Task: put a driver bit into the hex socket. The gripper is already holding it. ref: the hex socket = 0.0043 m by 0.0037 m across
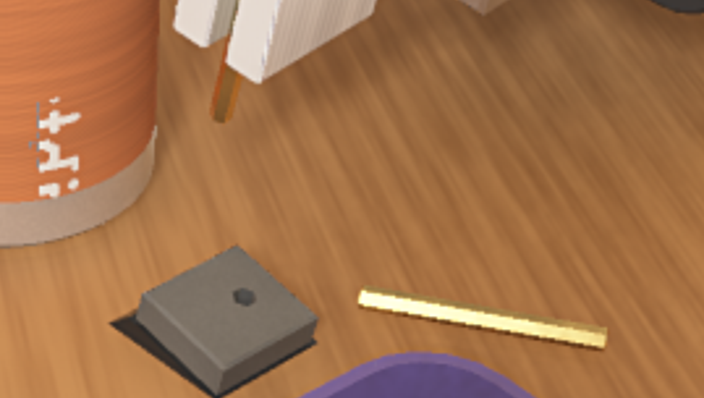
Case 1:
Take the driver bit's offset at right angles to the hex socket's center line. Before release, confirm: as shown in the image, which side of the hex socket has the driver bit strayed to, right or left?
Left

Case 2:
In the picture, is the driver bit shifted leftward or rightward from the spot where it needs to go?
It's shifted leftward.

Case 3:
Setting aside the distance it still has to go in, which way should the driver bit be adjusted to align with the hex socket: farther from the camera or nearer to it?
Nearer

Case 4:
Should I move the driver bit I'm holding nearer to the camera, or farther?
I should move it nearer.
